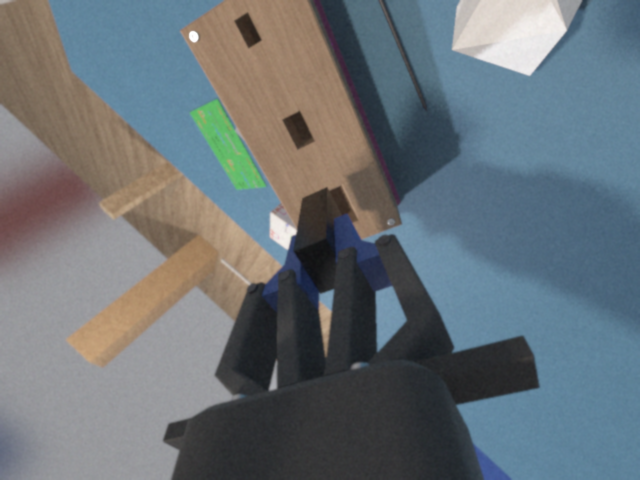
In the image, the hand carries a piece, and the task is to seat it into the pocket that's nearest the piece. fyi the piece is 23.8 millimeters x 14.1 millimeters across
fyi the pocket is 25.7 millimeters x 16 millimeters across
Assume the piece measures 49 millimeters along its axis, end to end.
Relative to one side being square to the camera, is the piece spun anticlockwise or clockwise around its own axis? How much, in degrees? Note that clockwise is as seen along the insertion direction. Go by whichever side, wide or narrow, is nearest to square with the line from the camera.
28° anticlockwise

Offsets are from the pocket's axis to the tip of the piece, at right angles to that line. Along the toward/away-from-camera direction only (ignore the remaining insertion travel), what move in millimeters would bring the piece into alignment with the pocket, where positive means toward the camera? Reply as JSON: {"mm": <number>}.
{"mm": -12.6}

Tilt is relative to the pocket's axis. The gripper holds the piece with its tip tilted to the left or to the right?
The tip is tilted to the left.

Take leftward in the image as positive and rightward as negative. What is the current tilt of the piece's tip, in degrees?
3°
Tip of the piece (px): (325, 211)
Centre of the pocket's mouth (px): (338, 209)
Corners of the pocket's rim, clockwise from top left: (317, 196), (341, 185), (358, 221), (335, 230)
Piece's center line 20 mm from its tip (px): (324, 231)
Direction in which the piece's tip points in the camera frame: [0.02, -0.53, 0.85]
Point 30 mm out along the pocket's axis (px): (336, 233)
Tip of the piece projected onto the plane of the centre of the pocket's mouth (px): (328, 188)
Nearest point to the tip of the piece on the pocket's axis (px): (336, 234)
